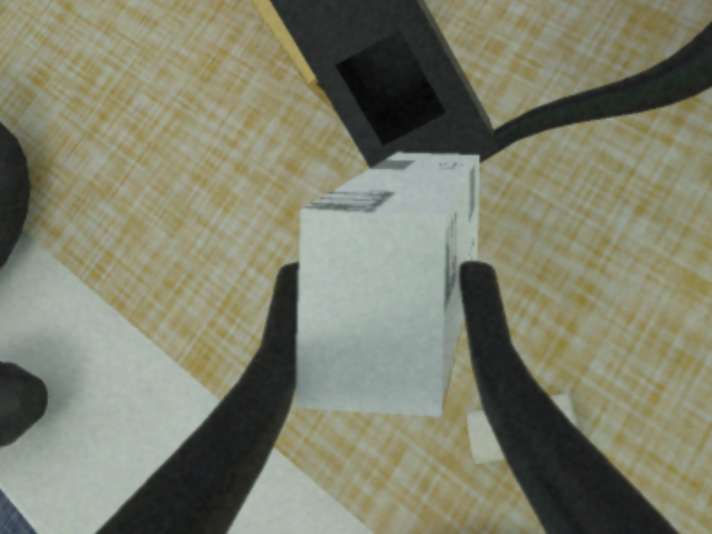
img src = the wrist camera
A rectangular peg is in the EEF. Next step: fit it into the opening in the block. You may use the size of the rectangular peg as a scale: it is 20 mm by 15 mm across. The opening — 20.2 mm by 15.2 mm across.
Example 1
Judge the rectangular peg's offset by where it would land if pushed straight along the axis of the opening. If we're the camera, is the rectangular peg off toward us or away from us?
away from us
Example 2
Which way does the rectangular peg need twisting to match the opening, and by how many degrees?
Counterclockwise, 29.1°
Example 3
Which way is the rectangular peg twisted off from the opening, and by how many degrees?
Clockwise, 29.1°
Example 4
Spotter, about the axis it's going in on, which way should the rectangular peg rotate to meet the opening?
Counterclockwise
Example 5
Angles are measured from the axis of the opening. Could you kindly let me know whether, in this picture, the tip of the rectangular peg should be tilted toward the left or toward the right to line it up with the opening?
The tip should be tilted toward the left.
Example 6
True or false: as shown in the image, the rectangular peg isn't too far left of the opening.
True
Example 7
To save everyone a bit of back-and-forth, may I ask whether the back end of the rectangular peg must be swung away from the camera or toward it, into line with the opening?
Away
